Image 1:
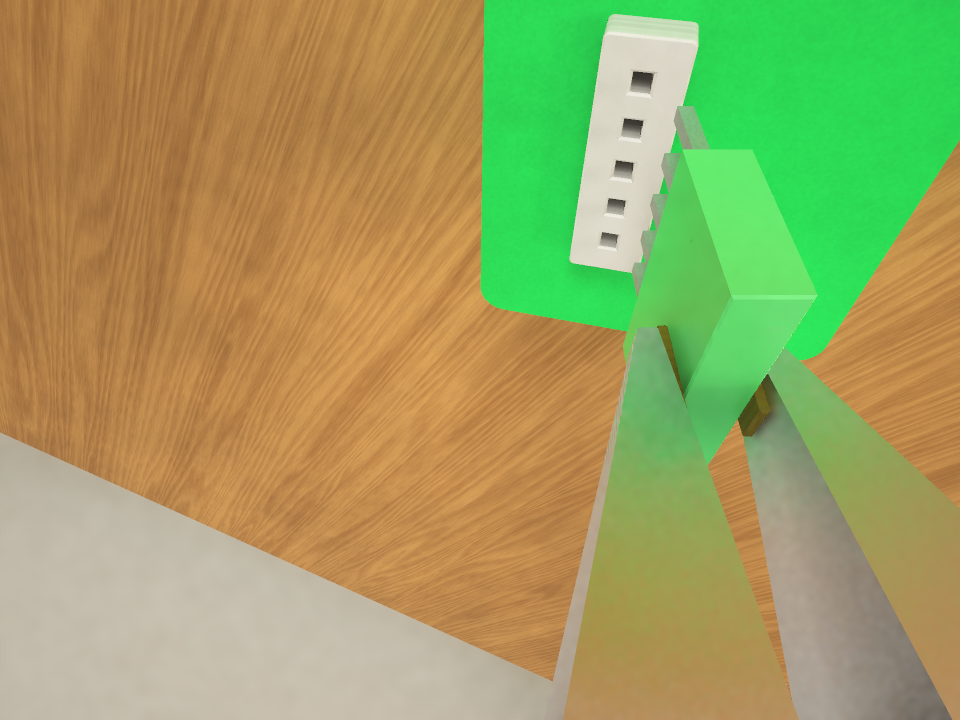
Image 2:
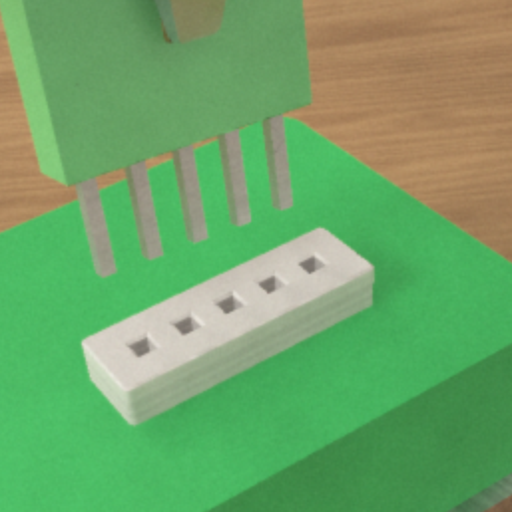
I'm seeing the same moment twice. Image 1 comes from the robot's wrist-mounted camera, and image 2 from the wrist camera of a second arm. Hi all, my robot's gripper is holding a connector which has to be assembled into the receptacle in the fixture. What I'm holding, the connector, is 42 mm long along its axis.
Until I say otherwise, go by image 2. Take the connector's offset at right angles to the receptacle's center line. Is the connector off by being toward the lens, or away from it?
Away from the lens, 5.4 mm.

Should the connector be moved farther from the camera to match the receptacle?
No

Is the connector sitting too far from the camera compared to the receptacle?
Yes

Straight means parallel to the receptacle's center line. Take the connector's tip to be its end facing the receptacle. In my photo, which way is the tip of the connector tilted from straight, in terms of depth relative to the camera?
Toward the camera

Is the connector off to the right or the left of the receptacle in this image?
The left

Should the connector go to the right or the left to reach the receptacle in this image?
The right

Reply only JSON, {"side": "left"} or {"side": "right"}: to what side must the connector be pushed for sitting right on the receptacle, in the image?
{"side": "right"}

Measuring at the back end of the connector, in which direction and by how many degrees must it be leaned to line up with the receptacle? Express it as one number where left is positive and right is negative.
-3°

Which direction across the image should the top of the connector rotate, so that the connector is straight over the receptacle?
Right
